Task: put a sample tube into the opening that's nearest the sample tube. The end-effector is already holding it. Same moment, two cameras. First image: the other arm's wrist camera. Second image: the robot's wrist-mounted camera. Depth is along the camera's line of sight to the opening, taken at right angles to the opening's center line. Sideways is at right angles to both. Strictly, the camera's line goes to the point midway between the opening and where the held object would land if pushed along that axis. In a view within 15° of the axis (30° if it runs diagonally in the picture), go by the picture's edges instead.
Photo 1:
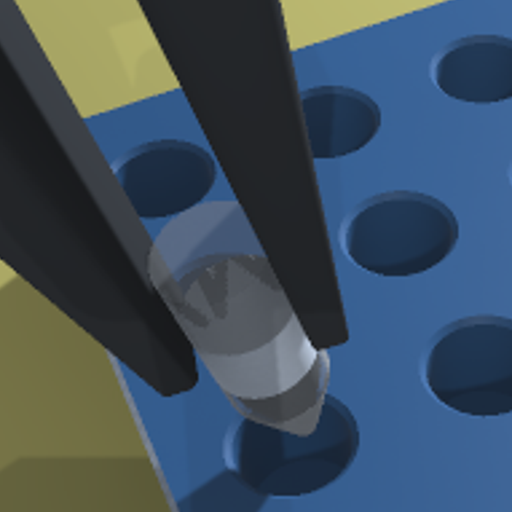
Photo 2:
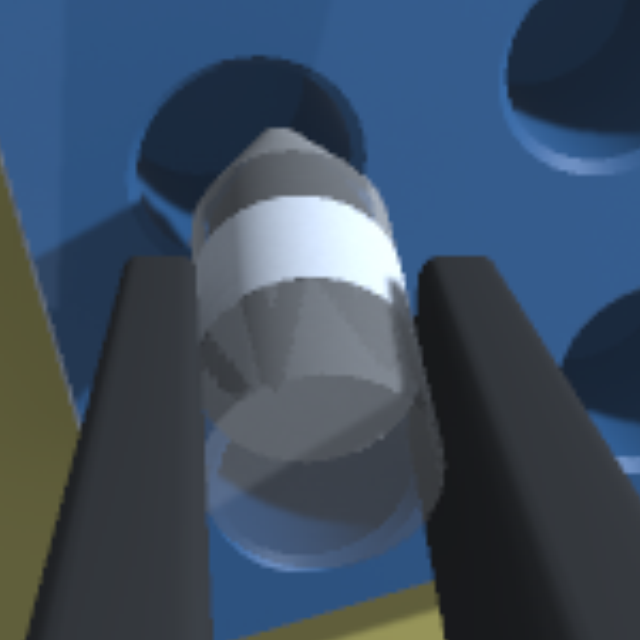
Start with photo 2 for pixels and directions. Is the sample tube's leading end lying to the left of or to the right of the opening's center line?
Right

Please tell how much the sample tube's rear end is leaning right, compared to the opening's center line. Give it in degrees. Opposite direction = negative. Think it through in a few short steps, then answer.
Tip at (277, 146)
30 mm back along its center line: (305, 348)
If it were straight, that would be at (368, 318)
The difference has a component of 69.8 px left
At about 13.42 px/mm, that's 69.8 / 13.42 = 5.2 mm
Its rear end leans asin(5.2 / 30) = 10° that way, so its tip points right
Final answer: -10

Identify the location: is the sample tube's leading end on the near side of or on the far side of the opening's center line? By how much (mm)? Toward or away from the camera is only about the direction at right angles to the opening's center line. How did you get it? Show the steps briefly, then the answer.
Photo 2: tip at (277, 146), opening at (247, 169)
Photo 1: tip at (304, 425), opening at (291, 441)
Let g be the gap along the axis, d the offset away from photo 2's camera, and s the offset to the right in photo 2
s ≈ 3.4 mm
In photo 2 it looks -0.7 mm out along the axis: 0.48 g + 0.88 d - 0.02 s = -0.7
In photo 1 it looks 2.1 mm out along the axis: 0.6 g - 0.74 d + 0.3 s = 2.1
Solving: g = 0.5 mm, d = -1.0 mm
Final answer: Near side, 1.0 mm

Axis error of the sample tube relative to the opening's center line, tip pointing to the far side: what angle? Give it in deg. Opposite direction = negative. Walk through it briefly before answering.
If it were straight, the sample tube would be seen about 29° from end-on
It's seen about 30° from end-on
Its rear end leans 30 - 29 = 1° to the far side, so its tip points to the near side
Final answer: -1
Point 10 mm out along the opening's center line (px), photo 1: (281, 403)
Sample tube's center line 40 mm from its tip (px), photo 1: (220, 270)
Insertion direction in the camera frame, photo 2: [-0.16, -0.34, 0.93]
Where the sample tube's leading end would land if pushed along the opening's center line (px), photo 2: (276, 144)
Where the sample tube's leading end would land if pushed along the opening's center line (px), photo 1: (305, 426)
